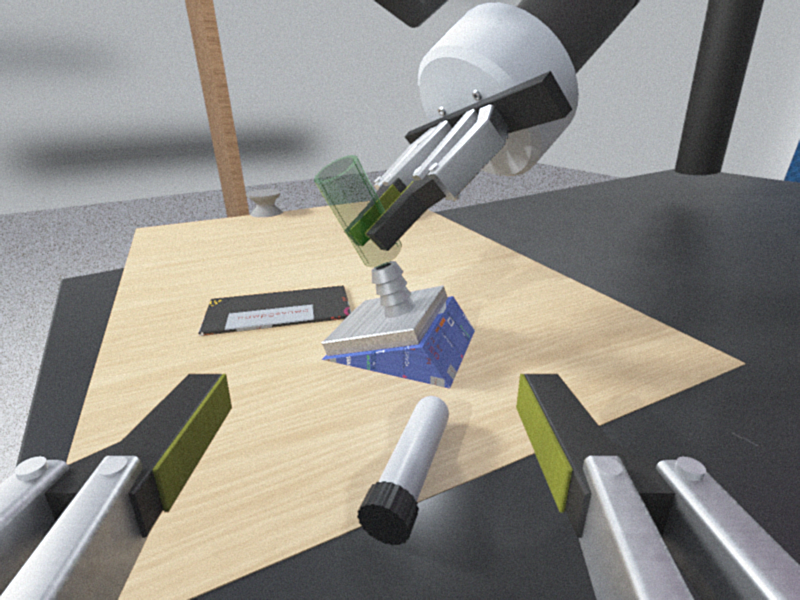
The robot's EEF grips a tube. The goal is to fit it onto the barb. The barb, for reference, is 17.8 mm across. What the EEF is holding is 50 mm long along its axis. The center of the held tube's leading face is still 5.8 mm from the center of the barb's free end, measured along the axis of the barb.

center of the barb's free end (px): (383, 266)
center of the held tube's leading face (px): (382, 253)
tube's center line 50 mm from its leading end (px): (335, 168)
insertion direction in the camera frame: [0.33, 0.89, 0.31]
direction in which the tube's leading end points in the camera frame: [0.40, 0.70, 0.60]
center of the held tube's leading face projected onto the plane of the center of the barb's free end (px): (386, 263)
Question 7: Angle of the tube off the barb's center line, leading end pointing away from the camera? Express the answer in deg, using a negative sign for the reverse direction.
19
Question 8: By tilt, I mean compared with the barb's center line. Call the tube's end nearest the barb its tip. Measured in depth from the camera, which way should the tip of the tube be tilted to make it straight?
Toward the camera
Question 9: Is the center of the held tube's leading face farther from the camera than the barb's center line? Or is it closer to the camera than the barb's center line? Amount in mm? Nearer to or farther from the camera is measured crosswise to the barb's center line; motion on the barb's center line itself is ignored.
Unclear from this view: probably between 2.0 mm farther and 12.0 mm farther. A closer look or another angle would help.
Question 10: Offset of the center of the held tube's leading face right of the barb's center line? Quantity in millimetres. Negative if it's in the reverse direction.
1.8
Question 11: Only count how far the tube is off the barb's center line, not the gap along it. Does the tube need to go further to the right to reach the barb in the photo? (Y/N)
N
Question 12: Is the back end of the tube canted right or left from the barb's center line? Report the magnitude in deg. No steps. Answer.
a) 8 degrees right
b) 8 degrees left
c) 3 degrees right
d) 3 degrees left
b
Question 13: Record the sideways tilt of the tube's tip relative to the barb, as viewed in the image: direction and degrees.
Right, 8°
